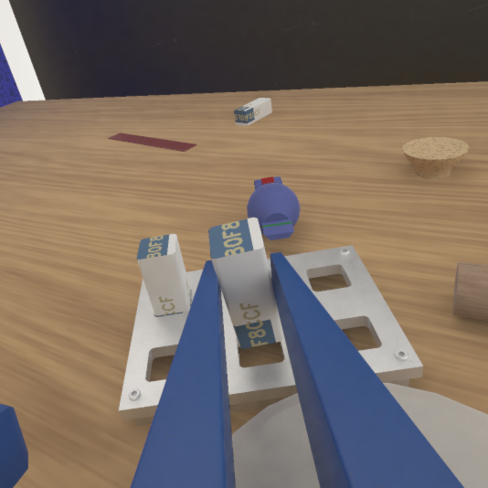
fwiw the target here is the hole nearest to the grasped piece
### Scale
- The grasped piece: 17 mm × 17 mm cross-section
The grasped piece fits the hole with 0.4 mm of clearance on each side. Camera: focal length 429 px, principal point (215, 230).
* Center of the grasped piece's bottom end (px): (259, 327)
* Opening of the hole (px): (259, 347)
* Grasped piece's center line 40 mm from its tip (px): (237, 248)
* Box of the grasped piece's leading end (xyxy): [235, 306, 285, 349]
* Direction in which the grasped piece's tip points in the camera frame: [0.23, 0.78, 0.58]
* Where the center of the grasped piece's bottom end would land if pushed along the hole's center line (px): (262, 349)

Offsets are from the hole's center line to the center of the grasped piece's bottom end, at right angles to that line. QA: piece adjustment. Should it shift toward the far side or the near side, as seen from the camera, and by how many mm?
Far side, 1.2 mm

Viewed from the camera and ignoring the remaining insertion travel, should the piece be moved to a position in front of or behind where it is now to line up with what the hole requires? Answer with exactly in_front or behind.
behind

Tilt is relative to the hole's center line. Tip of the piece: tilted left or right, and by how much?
Right by 4.0°

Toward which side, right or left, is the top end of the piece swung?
left

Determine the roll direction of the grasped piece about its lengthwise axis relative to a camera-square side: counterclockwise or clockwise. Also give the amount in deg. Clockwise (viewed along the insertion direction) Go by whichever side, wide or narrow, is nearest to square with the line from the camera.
Clockwise, 3.7°

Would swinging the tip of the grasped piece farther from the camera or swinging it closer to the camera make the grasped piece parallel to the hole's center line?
Closer
